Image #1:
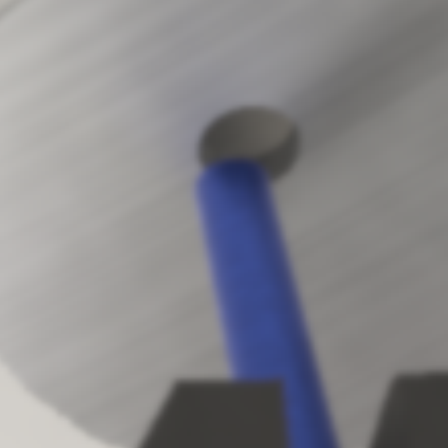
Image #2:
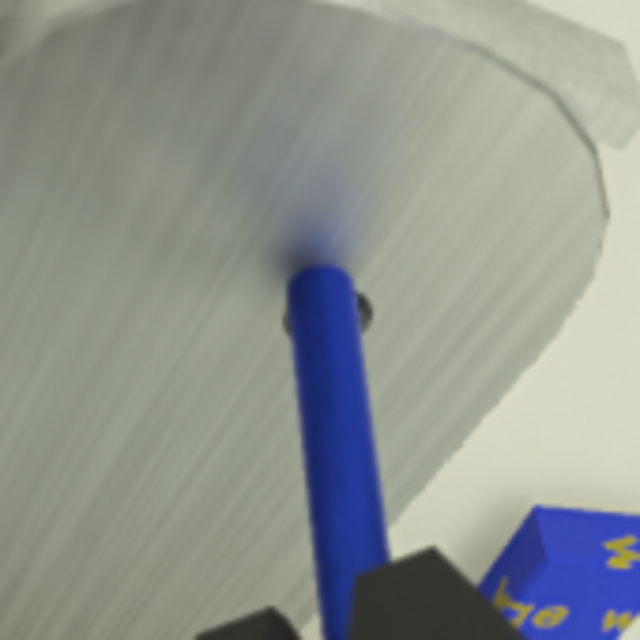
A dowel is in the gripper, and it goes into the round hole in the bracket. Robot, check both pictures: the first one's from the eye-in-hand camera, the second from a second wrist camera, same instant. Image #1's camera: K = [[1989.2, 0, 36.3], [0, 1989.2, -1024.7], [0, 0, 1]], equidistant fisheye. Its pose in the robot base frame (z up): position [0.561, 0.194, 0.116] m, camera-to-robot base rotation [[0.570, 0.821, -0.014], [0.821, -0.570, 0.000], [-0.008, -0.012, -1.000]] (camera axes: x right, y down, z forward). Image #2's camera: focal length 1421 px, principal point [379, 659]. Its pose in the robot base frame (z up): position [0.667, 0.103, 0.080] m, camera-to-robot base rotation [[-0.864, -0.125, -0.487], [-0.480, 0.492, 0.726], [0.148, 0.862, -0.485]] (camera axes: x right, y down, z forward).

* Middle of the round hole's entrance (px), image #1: [249, 147]
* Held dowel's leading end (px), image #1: [232, 188]
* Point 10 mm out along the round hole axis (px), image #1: [265, 239]
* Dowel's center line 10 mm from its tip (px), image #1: [253, 282]
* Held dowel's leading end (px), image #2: [320, 290]
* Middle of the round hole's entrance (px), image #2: [327, 318]
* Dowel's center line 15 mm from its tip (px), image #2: [342, 471]
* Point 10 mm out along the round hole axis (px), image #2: [347, 431]
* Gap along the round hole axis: 0.3 mm
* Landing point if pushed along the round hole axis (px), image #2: [320, 287]
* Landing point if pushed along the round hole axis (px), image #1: [231, 186]
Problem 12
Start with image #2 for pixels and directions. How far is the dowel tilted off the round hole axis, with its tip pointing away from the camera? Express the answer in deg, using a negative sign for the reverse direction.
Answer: -1
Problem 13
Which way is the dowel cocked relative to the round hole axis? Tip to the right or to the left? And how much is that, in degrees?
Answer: 2° right
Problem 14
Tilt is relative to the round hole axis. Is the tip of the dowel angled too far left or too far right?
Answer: Too far right
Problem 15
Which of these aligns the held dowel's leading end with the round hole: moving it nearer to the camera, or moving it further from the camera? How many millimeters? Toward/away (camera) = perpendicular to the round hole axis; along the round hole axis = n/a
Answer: 3.1 mm further
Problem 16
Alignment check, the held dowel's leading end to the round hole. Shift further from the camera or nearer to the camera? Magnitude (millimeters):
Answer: 3.1 mm further
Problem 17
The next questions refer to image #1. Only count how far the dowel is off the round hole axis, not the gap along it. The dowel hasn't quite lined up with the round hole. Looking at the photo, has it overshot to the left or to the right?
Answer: It has overshot to the left.
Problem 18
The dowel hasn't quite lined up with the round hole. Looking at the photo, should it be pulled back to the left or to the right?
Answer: It should be pulled back to the right.
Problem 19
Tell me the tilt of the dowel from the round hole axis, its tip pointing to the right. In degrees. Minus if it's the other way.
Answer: -2
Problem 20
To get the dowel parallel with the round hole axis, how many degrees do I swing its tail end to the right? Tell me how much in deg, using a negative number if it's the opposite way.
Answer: -2
